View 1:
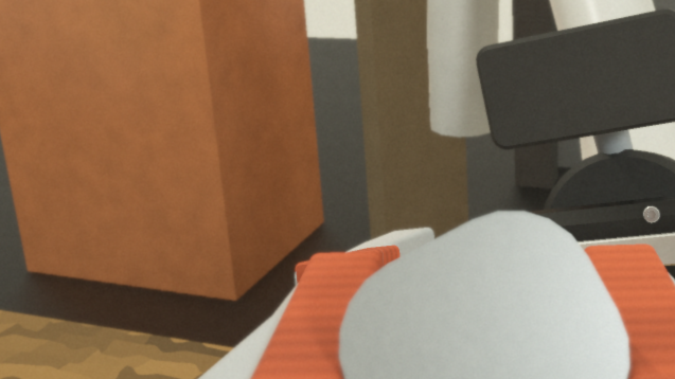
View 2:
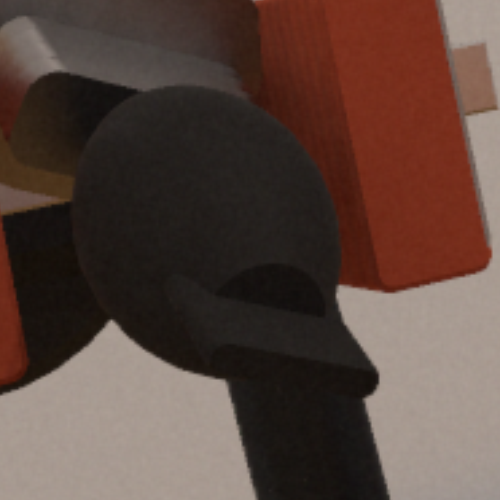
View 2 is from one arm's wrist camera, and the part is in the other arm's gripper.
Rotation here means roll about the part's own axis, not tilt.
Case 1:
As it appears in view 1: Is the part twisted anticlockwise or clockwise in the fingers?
anticlockwise
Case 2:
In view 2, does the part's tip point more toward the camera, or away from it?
toward
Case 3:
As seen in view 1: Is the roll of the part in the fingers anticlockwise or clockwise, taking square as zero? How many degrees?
anticlockwise, 26°
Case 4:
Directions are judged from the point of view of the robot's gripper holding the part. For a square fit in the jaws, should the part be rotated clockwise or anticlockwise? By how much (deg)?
clockwise, 26°
